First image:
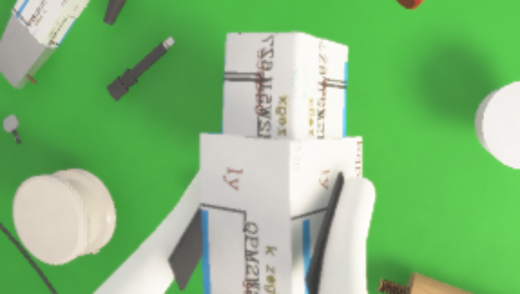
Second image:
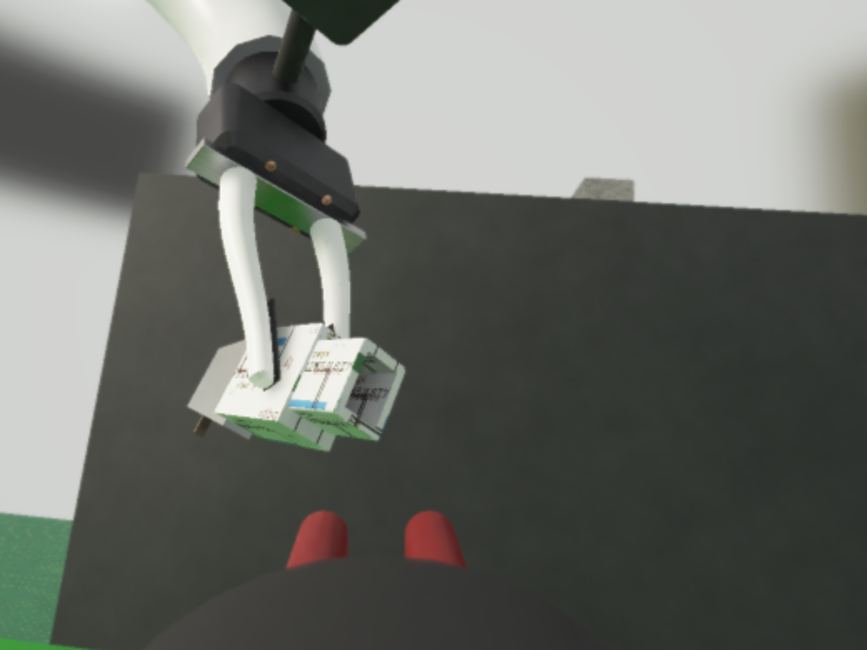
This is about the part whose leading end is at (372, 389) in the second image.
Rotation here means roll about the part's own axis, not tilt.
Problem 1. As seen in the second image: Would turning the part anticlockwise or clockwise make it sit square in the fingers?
Anticlockwise
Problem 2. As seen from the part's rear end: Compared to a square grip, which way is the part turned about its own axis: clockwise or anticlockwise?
Anticlockwise
